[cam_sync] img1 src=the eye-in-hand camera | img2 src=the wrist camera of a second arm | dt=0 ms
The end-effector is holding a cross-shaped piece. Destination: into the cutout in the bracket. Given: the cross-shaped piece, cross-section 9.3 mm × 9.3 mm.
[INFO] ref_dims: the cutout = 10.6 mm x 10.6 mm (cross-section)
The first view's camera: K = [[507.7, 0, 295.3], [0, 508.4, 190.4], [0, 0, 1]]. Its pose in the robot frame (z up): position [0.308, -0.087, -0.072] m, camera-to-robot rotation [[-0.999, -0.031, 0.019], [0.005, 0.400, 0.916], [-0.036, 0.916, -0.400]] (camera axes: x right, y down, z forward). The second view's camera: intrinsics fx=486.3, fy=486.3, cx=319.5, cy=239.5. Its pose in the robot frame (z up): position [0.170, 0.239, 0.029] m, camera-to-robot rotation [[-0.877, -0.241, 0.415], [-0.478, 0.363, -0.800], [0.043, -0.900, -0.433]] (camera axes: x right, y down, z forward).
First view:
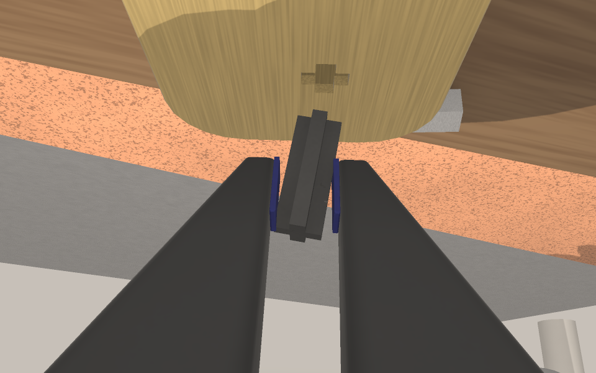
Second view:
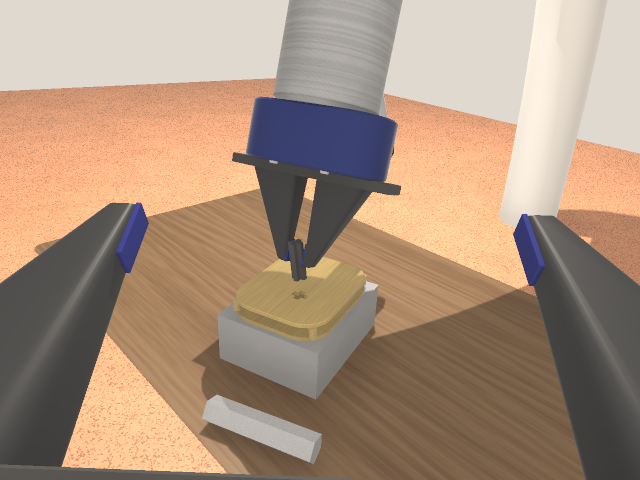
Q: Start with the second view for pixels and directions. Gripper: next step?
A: Tilt the cross-shaped piece's back end 7° right and 5° closer to the camera, pivoting on its tip. Shift the cross-shaped piece 1.4 mm closer to the camera. Then push it straight in.

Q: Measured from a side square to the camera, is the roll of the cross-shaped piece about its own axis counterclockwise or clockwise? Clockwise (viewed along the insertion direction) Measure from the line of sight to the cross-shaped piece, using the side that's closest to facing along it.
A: Clockwise
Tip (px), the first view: [319, 122]
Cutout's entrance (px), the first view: [324, 79]
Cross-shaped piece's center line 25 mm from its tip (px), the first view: [297, 233]
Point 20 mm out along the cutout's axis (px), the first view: [323, 159]
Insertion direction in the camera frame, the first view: [0.04, -0.92, 0.40]
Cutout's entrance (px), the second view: [299, 295]
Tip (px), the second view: [299, 278]
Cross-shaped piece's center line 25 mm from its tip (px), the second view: [295, 242]
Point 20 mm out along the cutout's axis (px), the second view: [300, 268]
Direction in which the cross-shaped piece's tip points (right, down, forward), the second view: [0.09, 0.93, 0.36]
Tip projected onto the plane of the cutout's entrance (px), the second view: [299, 293]
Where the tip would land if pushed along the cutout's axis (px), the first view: [320, 76]
